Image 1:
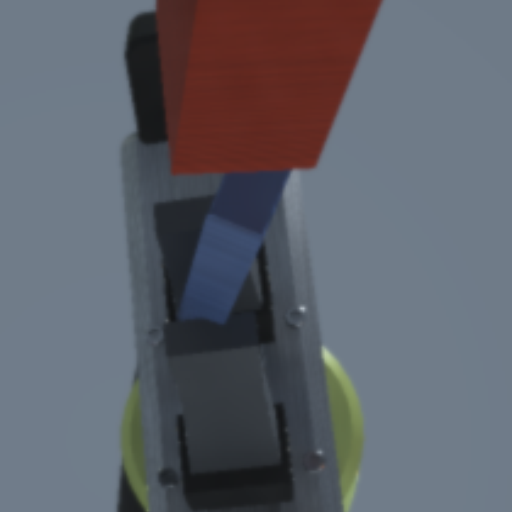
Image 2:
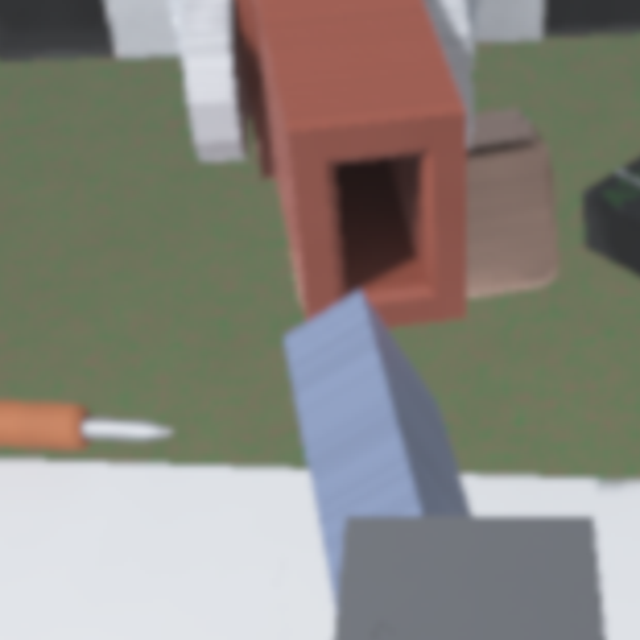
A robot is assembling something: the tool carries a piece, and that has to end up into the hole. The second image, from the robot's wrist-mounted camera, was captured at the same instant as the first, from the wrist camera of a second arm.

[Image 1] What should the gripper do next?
Tilt the piece's back end 6° closer to the camera, pivoting on its tip. Turn it 27° clockwise, as seen from its back end. Shift the piece 5.2 mm left and 1.4 mm farther from the camera. Then push it straight in.
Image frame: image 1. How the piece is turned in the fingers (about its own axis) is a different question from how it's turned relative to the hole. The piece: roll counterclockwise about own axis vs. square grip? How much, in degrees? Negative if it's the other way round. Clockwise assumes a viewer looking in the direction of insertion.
27
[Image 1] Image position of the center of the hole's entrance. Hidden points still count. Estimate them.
(233, 85)
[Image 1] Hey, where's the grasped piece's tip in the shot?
(255, 179)
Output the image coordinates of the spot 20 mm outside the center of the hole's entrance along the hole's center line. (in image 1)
(212, 179)
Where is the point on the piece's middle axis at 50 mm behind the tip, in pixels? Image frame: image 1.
(209, 300)
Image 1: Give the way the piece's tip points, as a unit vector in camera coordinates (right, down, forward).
[0.04, -0.17, -0.98]
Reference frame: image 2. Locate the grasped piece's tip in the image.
(363, 369)
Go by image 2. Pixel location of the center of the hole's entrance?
(383, 231)
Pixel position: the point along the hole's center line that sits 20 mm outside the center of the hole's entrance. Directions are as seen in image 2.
(422, 368)
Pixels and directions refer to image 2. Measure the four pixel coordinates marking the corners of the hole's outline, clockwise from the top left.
(334, 167), (424, 157), (428, 290), (345, 300)
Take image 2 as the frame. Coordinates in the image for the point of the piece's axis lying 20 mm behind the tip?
(398, 509)
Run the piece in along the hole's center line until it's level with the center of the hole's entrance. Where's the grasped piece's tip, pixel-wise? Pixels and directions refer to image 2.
(337, 265)
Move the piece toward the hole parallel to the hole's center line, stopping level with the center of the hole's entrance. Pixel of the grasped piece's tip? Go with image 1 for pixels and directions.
(276, 107)
